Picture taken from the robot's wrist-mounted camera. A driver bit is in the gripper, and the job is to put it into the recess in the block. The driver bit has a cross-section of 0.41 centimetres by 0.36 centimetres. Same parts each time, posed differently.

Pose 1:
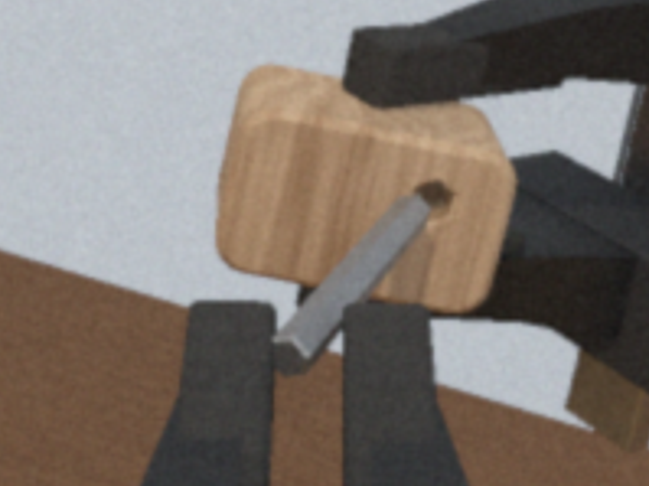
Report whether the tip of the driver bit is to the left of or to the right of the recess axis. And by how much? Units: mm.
left, 2 mm
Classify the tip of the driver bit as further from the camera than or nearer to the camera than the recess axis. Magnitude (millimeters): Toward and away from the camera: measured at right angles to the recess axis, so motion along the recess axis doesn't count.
nearer, 1 mm

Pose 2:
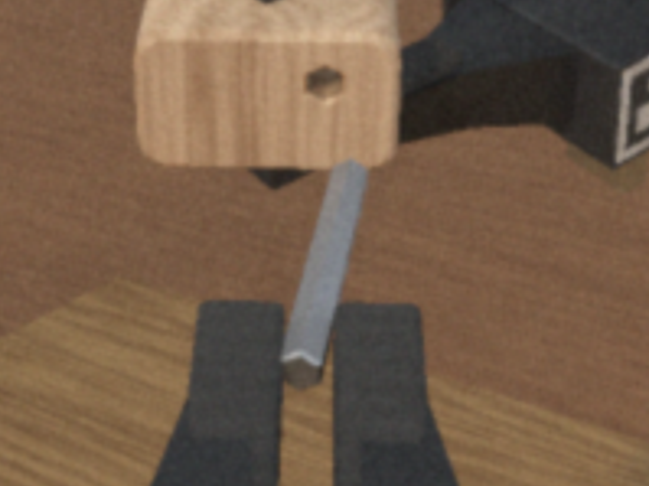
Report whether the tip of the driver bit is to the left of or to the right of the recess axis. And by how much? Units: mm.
right, 3 mm
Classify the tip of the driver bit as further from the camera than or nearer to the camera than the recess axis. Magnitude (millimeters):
further, 1 mm

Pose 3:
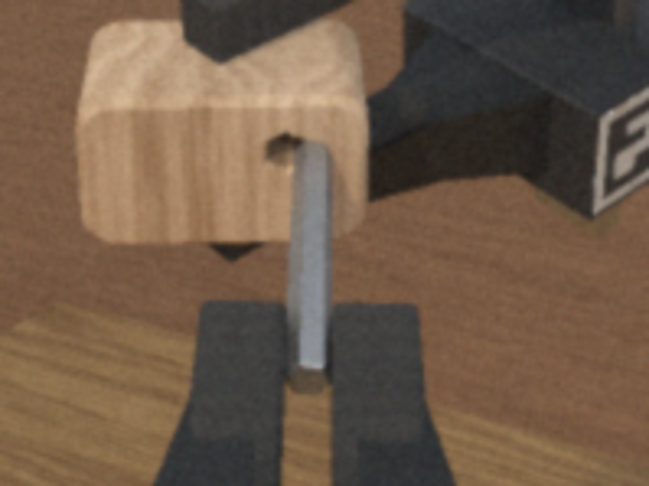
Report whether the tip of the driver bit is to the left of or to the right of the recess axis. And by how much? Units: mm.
right, 3 mm
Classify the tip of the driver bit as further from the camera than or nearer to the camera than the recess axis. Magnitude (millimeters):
0 mm

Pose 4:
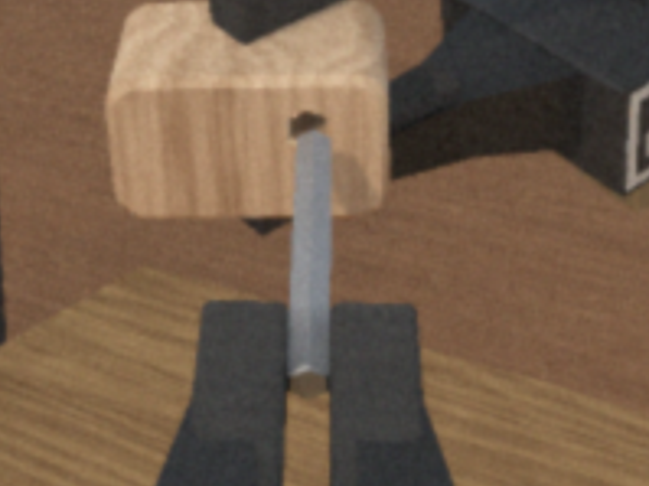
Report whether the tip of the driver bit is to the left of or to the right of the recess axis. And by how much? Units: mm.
right, 1 mm
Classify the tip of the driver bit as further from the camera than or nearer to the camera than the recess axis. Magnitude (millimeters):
nearer, 2 mm

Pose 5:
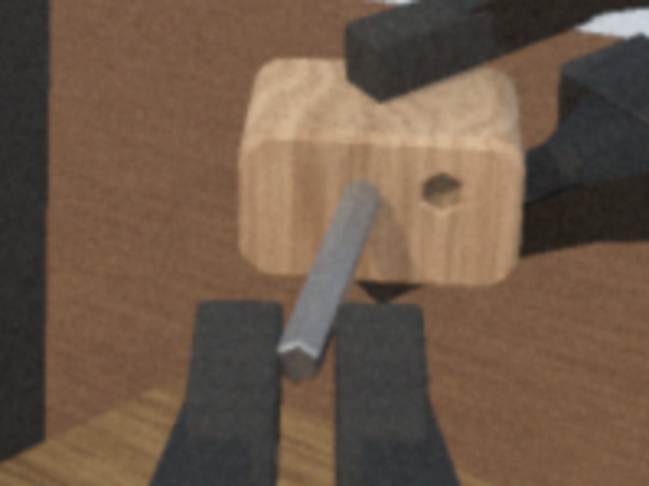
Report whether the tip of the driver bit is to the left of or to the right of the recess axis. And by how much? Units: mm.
left, 8 mm
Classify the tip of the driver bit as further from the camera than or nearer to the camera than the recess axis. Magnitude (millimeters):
nearer, 1 mm

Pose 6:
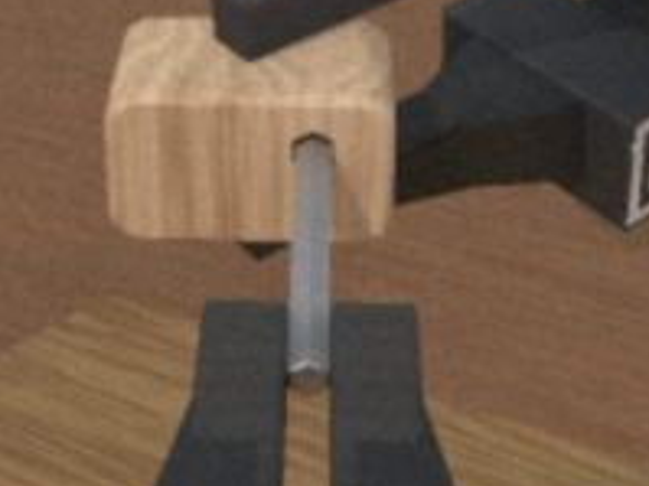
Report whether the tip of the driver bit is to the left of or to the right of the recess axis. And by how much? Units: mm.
0 mm
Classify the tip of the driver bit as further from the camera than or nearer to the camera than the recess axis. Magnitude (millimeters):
0 mm

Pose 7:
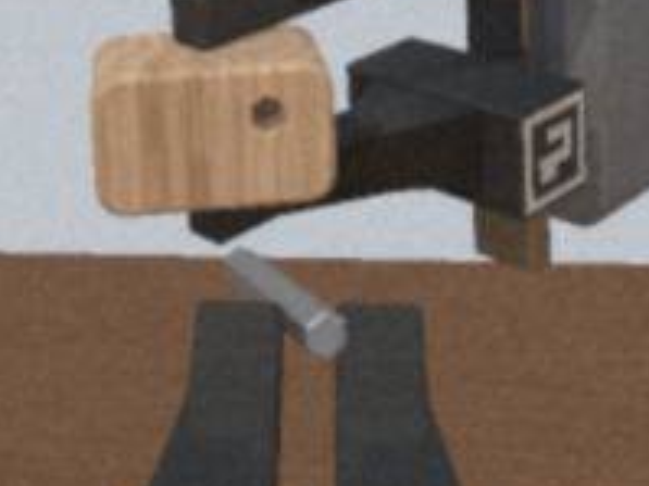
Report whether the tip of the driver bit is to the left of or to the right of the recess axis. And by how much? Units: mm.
left, 7 mm
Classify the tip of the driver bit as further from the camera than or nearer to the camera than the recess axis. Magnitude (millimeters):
further, 4 mm

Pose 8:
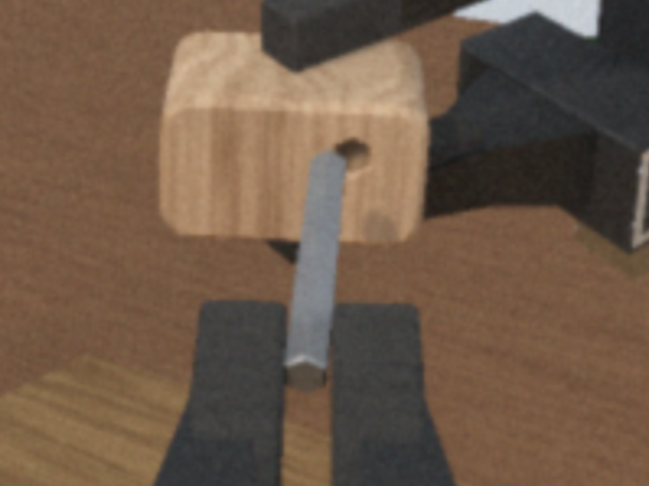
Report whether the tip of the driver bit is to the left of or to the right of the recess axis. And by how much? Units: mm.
left, 3 mm
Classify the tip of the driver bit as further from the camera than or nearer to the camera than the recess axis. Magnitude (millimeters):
nearer, 6 mm
